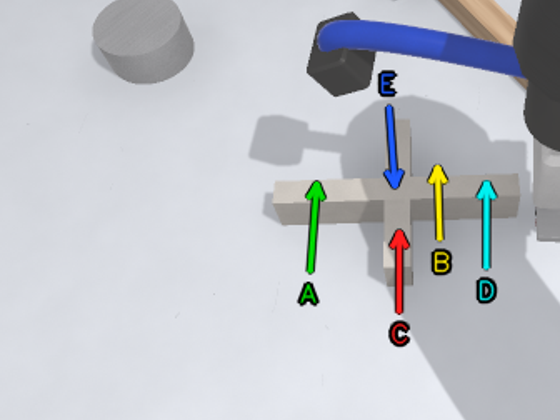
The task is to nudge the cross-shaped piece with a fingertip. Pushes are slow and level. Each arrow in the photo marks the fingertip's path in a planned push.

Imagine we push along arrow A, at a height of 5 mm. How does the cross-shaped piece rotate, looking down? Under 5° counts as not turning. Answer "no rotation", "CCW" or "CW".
CW
